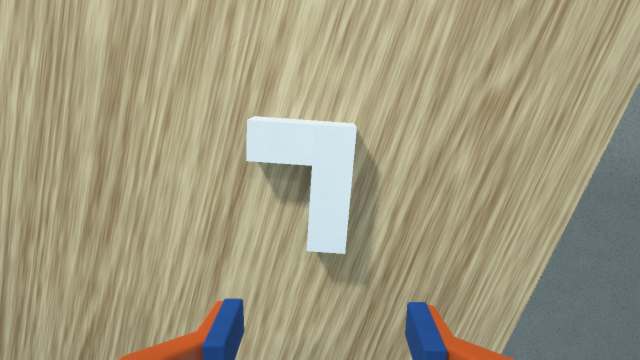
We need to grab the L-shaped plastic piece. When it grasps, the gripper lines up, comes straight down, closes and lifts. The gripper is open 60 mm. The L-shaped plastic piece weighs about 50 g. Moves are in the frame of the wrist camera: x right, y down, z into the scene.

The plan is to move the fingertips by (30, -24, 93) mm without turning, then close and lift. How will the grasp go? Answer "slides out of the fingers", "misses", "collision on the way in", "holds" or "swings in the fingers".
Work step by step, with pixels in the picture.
Open fingertips: (322, 223) and (419, 224)
Their height above the table: 11 mm
Way in: a finger hits the L-shaped plastic piece at (320, 239).
Answer: collision on the way in

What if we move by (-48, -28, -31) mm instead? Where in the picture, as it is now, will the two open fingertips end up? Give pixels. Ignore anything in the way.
(57, 257) and (263, 261)

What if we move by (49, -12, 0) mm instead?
(374, 281) and (537, 285)

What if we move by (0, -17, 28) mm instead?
(256, 254) and (391, 257)

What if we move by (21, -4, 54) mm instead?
(306, 270) and (423, 272)

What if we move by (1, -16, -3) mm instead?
(245, 273) and (410, 276)
